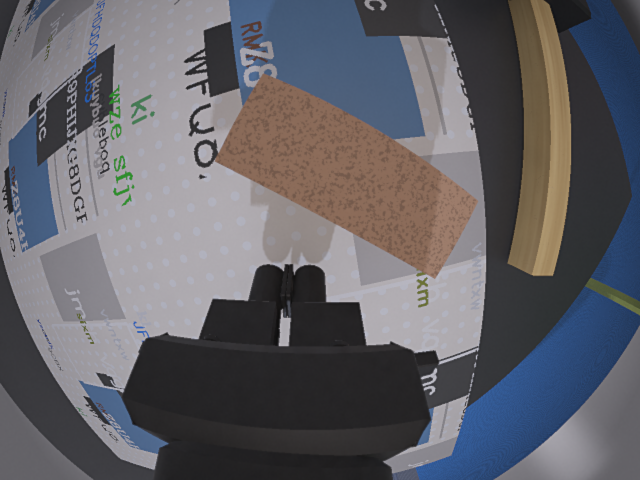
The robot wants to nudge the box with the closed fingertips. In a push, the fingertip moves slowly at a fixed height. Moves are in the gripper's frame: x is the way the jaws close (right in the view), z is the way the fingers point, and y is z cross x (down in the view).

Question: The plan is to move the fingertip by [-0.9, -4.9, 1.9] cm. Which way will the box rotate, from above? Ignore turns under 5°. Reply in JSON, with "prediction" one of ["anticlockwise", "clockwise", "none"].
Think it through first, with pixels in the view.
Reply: The push goes from [289, 275] to [268, 154].
In the view, it goes mostly up.
The center of mass is at [347, 178]. Projected to the push's height, it's at [342, 178].
The push's line passes left of the center of mass.
Pushing up, left of the center of mass, turns it clockwise.
Answer: {"prediction": "clockwise"}

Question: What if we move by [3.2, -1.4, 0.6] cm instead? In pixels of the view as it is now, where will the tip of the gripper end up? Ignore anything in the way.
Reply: [361, 242]
